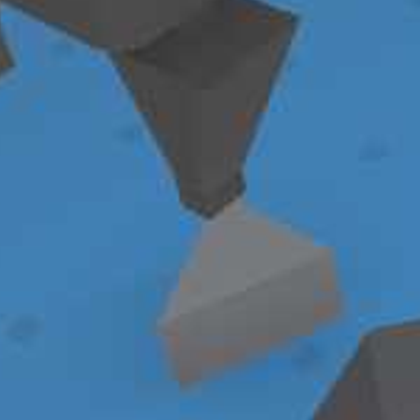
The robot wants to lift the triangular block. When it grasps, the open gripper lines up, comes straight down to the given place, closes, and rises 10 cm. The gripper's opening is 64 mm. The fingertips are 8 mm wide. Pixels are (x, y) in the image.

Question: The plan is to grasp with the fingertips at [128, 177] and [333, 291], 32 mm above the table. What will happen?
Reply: A finger catches its edge, and pushes it aside.
